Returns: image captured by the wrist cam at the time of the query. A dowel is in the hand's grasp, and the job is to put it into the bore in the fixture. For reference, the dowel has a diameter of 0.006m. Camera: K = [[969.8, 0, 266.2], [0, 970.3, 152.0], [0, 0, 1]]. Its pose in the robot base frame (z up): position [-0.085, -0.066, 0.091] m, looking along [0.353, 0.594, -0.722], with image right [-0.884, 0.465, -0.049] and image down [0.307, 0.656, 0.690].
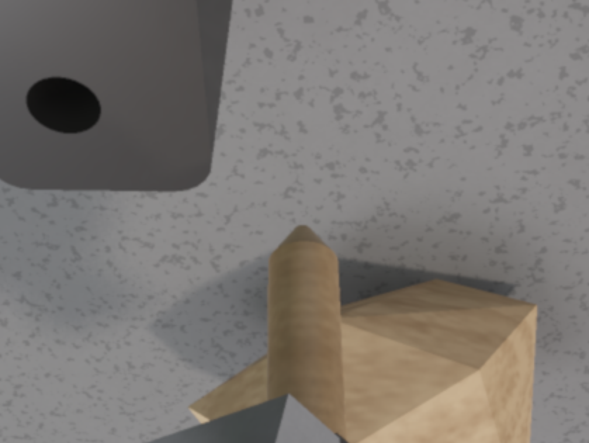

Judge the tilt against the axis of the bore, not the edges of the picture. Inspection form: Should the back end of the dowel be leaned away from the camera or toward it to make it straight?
The back end should be leaned 3° toward the camera.
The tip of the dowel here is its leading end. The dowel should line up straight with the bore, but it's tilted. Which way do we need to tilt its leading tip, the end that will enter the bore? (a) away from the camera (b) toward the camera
a
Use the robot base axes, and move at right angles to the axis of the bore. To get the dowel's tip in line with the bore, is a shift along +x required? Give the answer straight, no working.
yes
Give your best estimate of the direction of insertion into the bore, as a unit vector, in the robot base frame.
[0.00, 0.00, -1.00]
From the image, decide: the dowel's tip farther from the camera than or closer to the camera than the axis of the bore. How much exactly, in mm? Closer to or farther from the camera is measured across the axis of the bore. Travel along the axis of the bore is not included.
farther, 2 mm
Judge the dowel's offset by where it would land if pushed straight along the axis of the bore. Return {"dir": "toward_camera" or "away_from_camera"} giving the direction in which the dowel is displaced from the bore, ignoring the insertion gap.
{"dir": "away_from_camera"}
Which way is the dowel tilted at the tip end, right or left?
Left
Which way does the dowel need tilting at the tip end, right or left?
Right
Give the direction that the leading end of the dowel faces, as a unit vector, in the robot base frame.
[0.01, -0.07, -1.00]
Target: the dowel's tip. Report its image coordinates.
(302, 229)
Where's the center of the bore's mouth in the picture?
(63, 105)
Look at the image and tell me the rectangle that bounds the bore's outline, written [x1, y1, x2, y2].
[26, 76, 101, 133]
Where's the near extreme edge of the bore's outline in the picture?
(64, 77)
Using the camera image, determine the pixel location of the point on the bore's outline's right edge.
(101, 112)
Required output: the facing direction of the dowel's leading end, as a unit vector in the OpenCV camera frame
[0.01, -0.73, 0.68]
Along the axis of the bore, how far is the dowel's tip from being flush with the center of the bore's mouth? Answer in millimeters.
9 mm
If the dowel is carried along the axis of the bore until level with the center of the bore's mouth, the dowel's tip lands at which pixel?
(304, 161)
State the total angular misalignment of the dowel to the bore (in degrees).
4°
